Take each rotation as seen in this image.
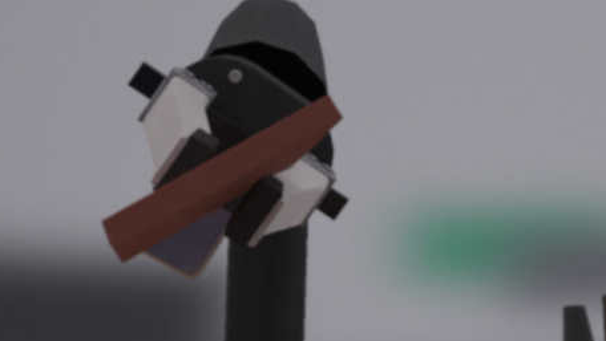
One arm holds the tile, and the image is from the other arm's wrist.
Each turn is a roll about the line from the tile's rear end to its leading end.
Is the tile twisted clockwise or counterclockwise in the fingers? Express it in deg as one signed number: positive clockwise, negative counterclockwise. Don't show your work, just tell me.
25
